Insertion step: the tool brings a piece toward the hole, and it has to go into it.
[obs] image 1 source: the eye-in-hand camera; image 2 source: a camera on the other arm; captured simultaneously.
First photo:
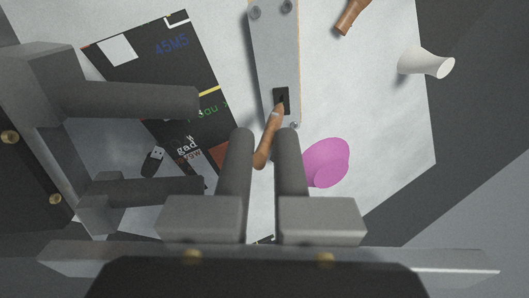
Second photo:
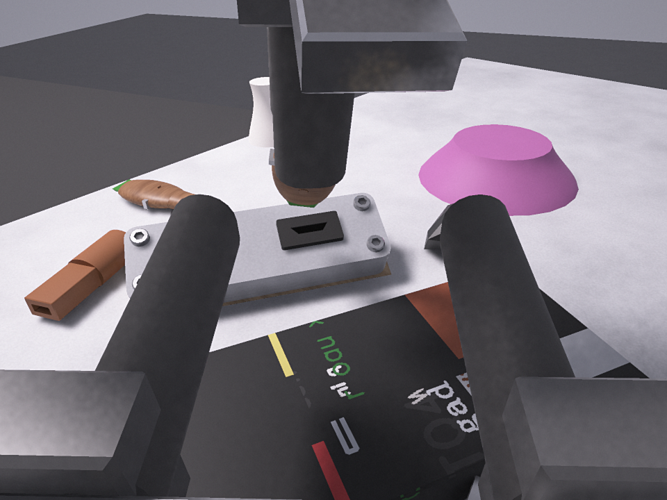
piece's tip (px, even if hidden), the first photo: [280, 107]
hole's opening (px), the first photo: [281, 102]
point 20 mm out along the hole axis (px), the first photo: [280, 115]
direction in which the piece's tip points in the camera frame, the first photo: [0.26, -0.63, 0.73]
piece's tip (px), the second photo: [302, 204]
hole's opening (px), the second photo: [310, 228]
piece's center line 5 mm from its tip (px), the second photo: [302, 196]
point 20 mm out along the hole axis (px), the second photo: [312, 194]
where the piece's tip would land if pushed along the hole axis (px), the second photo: [300, 229]
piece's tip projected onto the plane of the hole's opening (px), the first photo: [281, 98]
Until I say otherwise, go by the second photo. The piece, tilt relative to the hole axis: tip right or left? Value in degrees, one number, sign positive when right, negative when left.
-1.7
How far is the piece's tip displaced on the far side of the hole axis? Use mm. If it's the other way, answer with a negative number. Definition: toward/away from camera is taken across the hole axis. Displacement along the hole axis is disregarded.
-1
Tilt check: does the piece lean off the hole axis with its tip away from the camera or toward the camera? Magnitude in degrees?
away, 8.2°
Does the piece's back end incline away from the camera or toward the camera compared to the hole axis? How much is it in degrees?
toward, 8.2°
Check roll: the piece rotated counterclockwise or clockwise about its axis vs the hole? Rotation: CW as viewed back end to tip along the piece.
clockwise
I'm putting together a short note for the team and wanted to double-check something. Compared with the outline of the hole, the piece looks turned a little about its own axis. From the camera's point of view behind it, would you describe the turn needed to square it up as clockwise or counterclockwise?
Counterclockwise
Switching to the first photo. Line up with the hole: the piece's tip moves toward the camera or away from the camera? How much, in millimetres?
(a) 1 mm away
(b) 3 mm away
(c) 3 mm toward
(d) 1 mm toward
b
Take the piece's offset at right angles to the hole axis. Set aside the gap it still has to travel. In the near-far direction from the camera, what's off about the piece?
It's too near the camera.
